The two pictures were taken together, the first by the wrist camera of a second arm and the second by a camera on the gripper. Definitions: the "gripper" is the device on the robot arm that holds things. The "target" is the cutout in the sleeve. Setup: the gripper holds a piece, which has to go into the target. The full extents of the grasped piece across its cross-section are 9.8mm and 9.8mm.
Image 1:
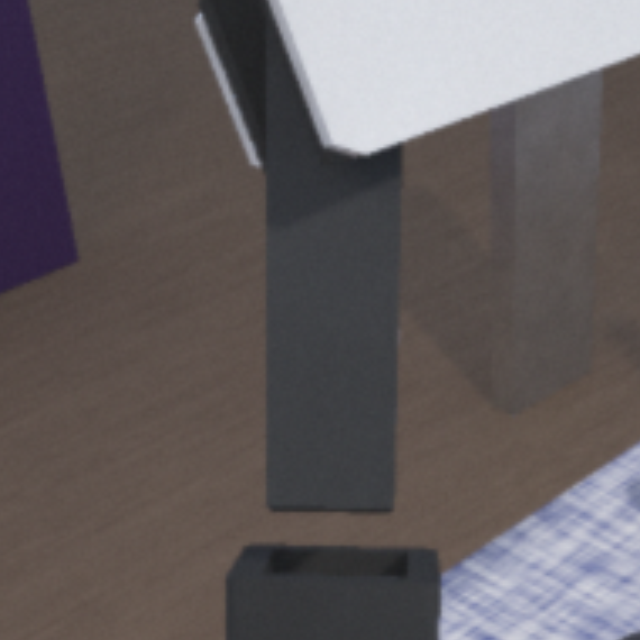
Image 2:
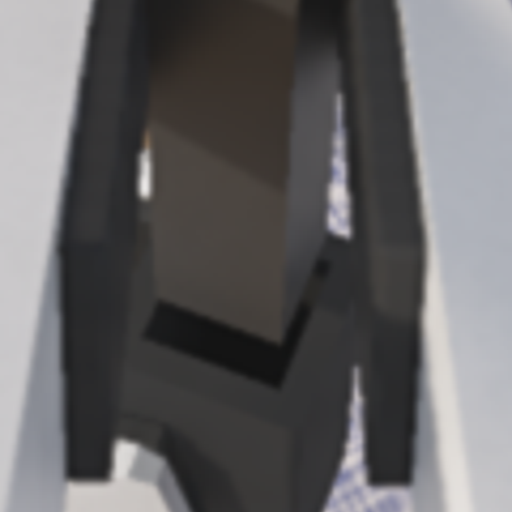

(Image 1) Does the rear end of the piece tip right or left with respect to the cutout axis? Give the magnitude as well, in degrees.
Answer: 0 degrees
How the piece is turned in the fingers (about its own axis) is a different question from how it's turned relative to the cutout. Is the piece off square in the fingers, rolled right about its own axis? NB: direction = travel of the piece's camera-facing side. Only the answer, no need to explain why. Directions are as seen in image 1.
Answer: no
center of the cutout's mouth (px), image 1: x=337, y=562
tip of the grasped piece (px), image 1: x=332, y=504
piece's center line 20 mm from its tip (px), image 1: x=336, y=243
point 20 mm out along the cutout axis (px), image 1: x=341, y=305
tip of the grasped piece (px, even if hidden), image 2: x=242, y=266
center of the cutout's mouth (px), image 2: x=238, y=299
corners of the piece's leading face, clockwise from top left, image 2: x=210, y=196, x=320, y=236, x=277, y=339, x=163, y=296
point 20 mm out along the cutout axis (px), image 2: x=239, y=162
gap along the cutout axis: 4.6 mm
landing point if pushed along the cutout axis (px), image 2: x=242, y=295
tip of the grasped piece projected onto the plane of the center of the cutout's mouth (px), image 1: x=331, y=562
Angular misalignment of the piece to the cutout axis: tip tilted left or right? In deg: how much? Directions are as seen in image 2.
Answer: 0 degrees
